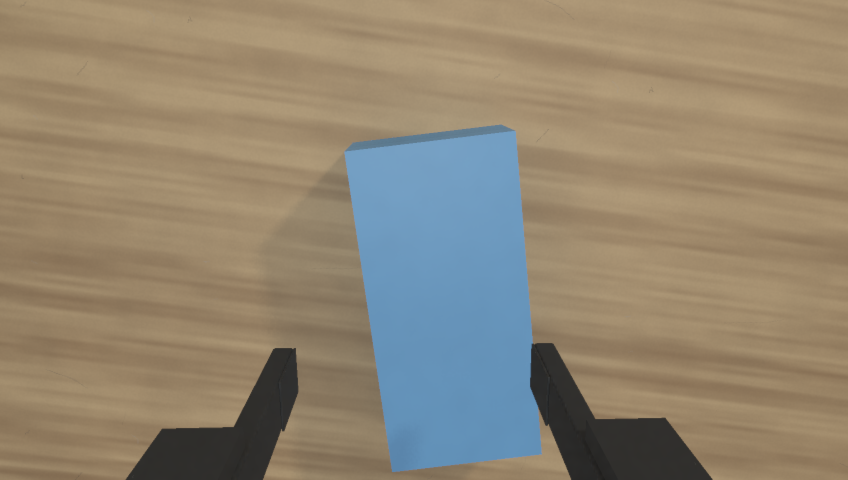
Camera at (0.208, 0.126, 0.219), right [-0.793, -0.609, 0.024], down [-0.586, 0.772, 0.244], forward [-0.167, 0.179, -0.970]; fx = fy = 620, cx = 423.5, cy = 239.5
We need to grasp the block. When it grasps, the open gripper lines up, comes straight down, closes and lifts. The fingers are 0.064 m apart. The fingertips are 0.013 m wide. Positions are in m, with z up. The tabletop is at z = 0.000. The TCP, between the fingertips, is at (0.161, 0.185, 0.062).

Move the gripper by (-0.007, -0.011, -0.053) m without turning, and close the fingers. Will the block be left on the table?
No.

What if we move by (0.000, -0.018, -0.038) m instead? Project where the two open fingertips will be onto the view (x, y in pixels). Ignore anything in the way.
(348, 278) and (542, 275)

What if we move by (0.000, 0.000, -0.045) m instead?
(320, 310) and (505, 307)

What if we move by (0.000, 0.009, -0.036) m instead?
(301, 341) and (493, 338)

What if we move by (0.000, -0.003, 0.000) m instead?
(303, 361) and (537, 357)

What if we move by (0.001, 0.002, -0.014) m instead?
(299, 350) and (515, 346)

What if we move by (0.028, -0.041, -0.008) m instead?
(304, 185) and (543, 182)

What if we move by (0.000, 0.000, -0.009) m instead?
(302, 354) and (523, 350)

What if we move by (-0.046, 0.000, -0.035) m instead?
(427, 399) and (614, 395)
